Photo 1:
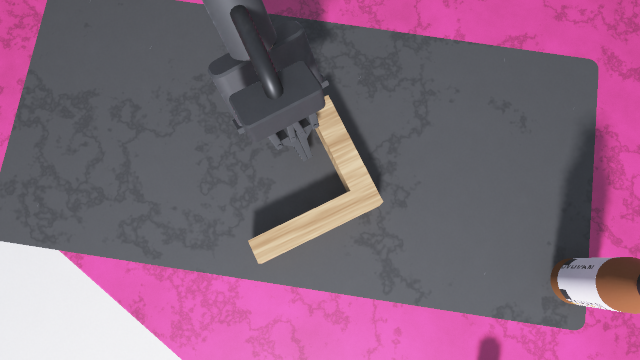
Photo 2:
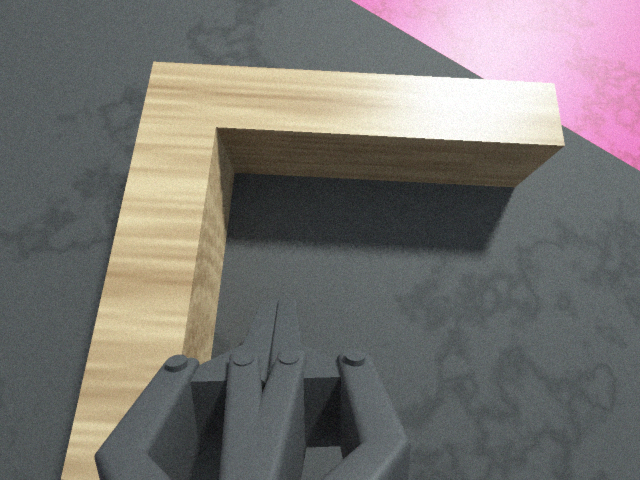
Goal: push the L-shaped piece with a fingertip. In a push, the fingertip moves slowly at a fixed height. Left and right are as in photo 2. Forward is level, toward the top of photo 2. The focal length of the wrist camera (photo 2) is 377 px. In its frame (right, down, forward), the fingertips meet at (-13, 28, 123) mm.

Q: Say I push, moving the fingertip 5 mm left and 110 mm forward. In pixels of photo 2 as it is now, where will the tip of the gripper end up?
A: (276, 54)

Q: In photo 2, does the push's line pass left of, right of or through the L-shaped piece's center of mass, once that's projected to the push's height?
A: Through it

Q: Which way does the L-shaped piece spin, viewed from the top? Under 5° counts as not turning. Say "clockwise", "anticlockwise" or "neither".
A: neither
